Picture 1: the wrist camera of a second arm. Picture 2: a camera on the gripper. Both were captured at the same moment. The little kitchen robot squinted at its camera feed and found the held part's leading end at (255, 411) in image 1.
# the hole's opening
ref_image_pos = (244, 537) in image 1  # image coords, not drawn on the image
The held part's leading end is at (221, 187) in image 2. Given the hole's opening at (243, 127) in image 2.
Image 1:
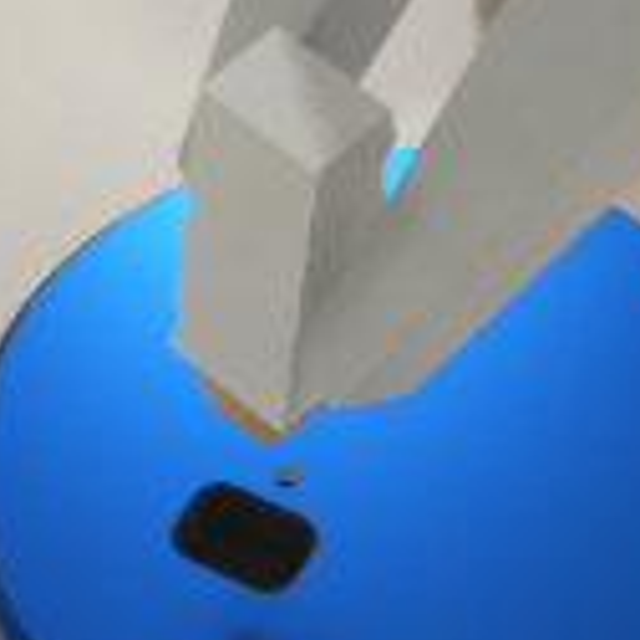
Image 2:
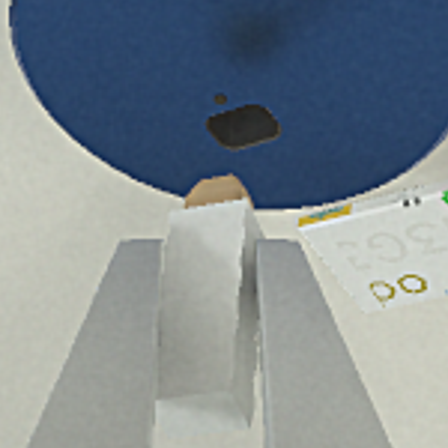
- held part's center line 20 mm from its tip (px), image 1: (275, 257)
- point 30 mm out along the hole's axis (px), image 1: (241, 307)
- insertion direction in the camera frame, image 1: [0.09, 0.64, 0.76]
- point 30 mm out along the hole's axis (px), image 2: (215, 285)
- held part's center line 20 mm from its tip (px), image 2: (210, 296)
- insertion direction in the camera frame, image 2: [0.15, -0.63, 0.76]
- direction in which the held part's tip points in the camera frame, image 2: [0.08, -0.59, 0.80]
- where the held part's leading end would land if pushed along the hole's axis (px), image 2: (234, 117)
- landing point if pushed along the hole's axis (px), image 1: (255, 513)

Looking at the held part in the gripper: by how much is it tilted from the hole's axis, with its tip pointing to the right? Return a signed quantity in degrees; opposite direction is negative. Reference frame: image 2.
-4

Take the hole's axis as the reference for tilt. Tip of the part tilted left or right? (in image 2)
Left

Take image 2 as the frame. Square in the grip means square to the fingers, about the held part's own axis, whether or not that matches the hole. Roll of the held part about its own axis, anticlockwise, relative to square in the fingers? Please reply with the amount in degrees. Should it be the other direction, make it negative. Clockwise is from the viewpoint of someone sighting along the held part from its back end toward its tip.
18

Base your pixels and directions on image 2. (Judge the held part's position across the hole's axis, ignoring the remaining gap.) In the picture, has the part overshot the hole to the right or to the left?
It has overshot to the left.

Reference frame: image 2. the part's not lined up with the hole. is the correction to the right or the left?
to the right

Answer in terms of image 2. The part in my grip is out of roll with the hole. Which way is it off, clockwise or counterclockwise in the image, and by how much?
Clockwise, by 13°.

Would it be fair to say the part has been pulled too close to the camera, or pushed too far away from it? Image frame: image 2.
pulled

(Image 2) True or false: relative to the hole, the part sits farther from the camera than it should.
False

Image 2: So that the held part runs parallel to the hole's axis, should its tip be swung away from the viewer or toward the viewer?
toward

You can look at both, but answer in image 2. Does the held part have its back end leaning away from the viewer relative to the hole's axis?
no

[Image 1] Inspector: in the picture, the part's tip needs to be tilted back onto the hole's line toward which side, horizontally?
Right
